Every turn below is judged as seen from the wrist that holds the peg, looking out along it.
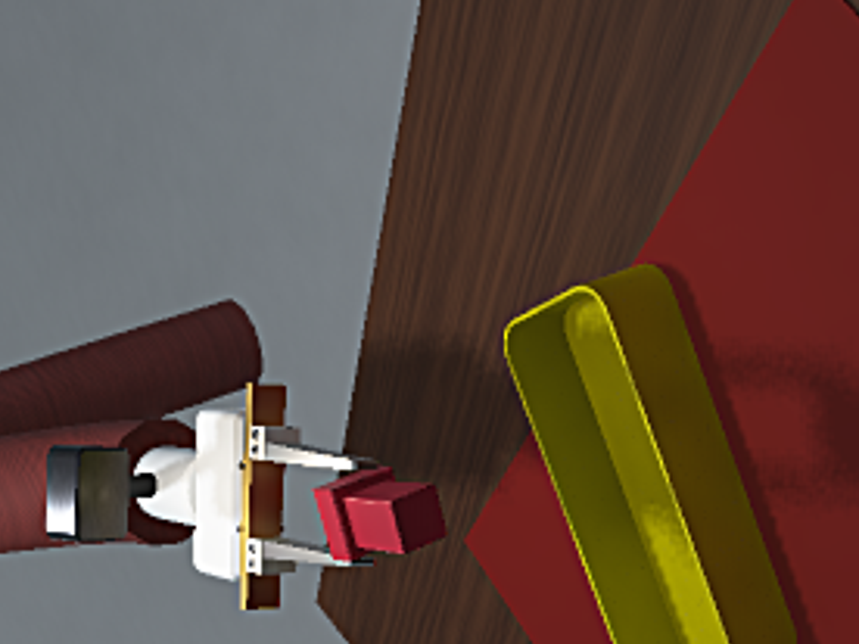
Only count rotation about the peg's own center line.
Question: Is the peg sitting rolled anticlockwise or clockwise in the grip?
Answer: clockwise
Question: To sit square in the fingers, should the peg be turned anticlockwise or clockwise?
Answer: anticlockwise
